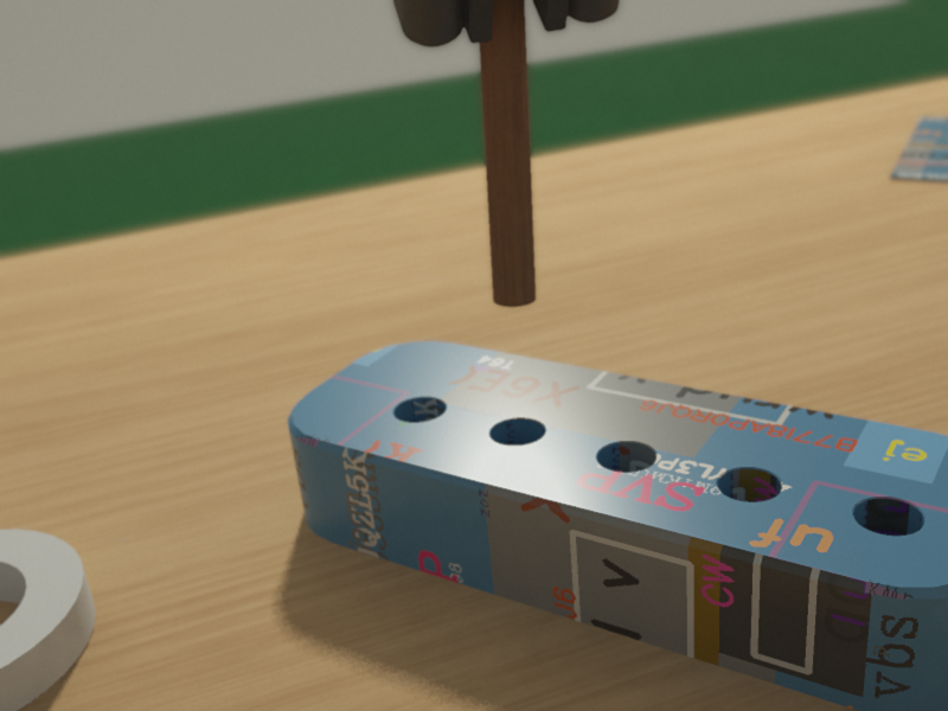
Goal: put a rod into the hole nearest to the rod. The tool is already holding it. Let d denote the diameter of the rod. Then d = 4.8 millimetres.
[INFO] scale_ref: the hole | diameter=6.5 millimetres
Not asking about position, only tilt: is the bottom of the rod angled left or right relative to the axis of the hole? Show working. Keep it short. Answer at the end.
Bottom at [514, 299]
30 mm back along its center line: [501, 17]
If it were straight, that would be at [492, 18]
The difference has a component of 9.0 px right
At about 10.12 px/mm, that's 9.0 / 10.12 = 0.9 mm
Its rear end leans asin(0.9 / 30) = 2° that way, so its bottom points left
Answer: left
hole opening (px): [517, 431]
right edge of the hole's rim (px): [545, 429]
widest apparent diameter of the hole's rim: 56 px
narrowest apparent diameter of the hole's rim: 27 px
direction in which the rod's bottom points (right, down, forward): [0.06, 0.91, 0.41]
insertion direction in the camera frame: [0.09, 0.90, 0.43]
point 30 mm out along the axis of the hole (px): [497, 183]
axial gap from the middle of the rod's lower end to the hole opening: 16.6 mm
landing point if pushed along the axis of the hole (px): [524, 429]
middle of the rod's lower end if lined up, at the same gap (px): [506, 300]
